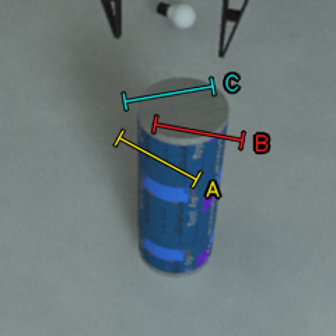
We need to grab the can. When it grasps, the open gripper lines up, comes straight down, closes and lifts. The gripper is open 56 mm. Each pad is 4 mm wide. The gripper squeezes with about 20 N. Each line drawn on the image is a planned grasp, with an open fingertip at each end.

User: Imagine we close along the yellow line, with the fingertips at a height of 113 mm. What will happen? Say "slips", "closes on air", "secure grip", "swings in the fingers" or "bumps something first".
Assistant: slips
